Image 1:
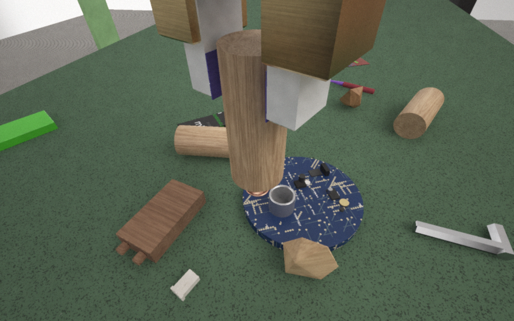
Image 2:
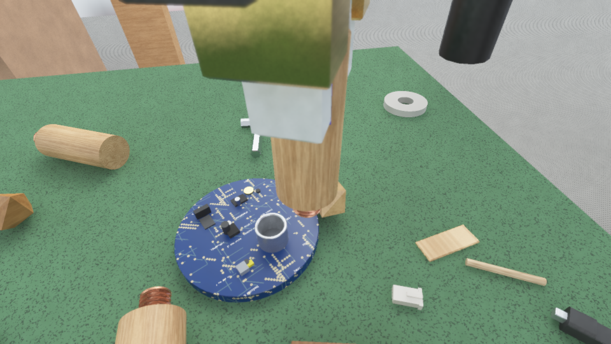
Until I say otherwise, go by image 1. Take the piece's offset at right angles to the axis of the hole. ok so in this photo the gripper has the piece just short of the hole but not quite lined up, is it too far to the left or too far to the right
too far to the left

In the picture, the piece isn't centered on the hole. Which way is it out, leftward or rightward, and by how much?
Leftward, 17 mm

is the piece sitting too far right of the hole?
no

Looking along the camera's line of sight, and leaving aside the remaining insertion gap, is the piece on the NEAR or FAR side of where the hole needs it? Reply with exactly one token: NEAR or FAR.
NEAR

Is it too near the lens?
Yes

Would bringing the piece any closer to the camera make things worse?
Yes

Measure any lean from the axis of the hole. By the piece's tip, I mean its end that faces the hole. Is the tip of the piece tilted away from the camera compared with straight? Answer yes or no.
yes
